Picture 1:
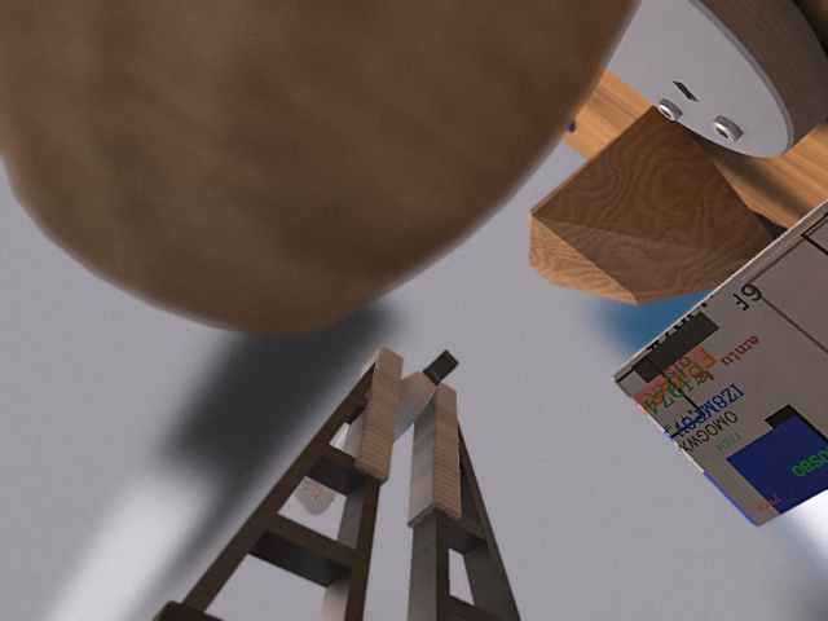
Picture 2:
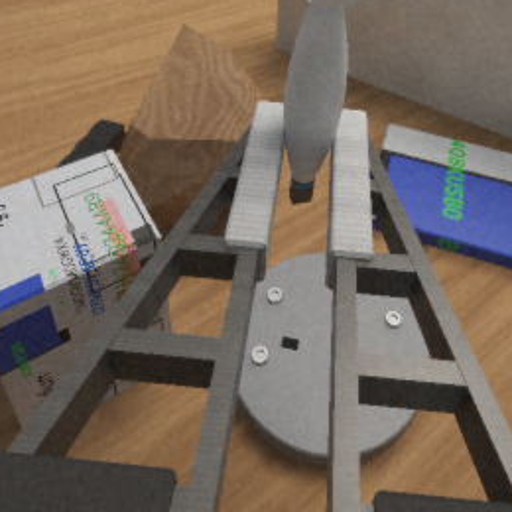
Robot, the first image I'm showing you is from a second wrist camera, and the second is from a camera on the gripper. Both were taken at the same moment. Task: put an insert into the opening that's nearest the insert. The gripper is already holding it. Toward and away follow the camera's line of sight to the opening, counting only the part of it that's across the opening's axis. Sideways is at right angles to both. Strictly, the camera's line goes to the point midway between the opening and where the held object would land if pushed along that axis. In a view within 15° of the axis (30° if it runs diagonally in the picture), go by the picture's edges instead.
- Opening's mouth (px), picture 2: (290, 343)
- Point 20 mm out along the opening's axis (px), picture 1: (583, 199)
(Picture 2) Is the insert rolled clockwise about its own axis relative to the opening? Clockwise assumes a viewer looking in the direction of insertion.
No
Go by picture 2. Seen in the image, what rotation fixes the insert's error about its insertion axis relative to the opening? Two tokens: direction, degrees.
clockwise 28.2
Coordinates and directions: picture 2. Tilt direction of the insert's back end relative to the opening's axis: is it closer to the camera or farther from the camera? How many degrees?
2.5° farther
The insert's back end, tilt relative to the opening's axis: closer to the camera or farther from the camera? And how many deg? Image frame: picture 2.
2.5° farther
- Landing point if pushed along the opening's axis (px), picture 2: (285, 360)
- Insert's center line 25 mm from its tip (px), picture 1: (376, 427)
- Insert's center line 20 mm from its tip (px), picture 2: (312, 112)
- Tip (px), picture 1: (451, 358)
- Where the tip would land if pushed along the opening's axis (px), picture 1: (703, 96)
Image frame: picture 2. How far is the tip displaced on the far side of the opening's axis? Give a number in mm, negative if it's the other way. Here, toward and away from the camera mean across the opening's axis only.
-4
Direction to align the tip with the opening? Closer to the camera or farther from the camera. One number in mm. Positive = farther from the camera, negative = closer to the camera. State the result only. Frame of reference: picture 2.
+4
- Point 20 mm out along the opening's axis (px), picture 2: (294, 294)
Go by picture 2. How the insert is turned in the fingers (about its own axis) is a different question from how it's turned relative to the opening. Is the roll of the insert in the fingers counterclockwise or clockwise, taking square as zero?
Counterclockwise
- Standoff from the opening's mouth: 56 mm
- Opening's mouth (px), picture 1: (685, 91)
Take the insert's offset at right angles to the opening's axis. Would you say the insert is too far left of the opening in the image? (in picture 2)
Yes
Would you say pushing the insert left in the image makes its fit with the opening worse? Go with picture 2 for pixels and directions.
Yes
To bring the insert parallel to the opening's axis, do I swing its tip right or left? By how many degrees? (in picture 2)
2.0° right
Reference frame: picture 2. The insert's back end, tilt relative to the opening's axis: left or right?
Right
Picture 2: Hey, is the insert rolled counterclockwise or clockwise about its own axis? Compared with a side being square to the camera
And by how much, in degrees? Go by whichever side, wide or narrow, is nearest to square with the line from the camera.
Hard to tell from this view: somewhere between 3.0° counterclockwise and 33.0° counterclockwise. A closer look or another angle would help.
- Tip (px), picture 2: (300, 199)
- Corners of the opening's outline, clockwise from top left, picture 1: (671, 80), (681, 82), (699, 102), (688, 99)
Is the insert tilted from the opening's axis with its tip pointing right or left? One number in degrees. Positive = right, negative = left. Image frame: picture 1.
+2.8
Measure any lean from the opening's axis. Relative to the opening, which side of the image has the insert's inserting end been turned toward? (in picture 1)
Right
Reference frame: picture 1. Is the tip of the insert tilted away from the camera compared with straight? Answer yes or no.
no
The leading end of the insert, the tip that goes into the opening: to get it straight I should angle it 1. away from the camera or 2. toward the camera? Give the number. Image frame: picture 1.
1
